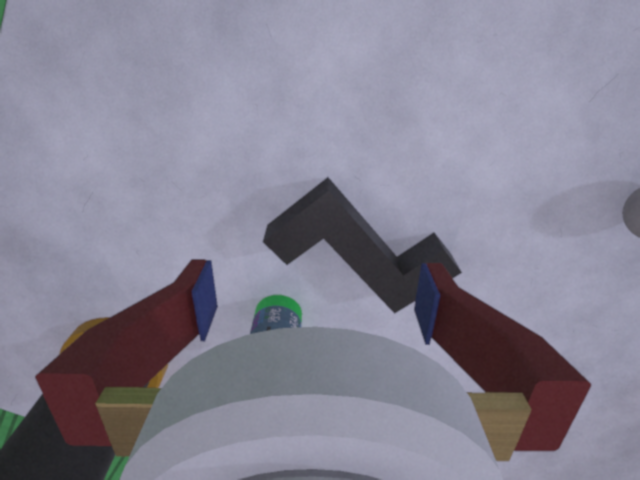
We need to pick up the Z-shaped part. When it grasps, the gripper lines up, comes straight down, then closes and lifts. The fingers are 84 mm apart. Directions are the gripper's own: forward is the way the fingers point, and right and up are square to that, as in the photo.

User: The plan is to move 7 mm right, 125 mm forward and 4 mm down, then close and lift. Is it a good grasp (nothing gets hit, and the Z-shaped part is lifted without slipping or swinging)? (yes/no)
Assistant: no
